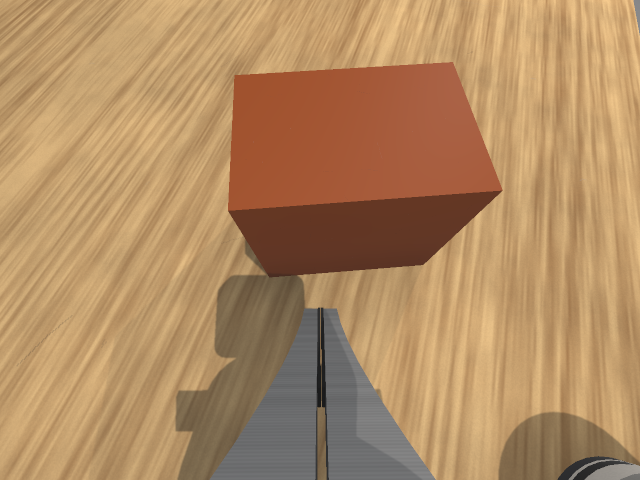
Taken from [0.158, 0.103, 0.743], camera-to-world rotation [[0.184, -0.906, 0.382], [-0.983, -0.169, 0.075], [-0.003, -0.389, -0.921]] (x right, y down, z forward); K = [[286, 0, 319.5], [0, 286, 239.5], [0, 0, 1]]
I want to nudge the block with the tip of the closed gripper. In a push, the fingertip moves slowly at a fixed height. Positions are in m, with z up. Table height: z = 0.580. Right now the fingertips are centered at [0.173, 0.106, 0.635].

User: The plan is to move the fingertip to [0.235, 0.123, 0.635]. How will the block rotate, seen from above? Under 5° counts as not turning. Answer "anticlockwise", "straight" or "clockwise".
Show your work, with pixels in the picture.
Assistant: The push goes from [320, 315] to [309, 171].
In the picture, it goes mostly up.
The center of mass is at [346, 187]. Projected to the push's height, it's at [348, 169].
The push's line passes left of the center of mass.
Pushing up, left of the center of mass, turns it clockwise.
Answer: clockwise

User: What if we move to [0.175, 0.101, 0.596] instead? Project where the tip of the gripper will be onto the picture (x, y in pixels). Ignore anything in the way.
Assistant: [331, 325]

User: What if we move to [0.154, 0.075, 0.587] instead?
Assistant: [374, 380]
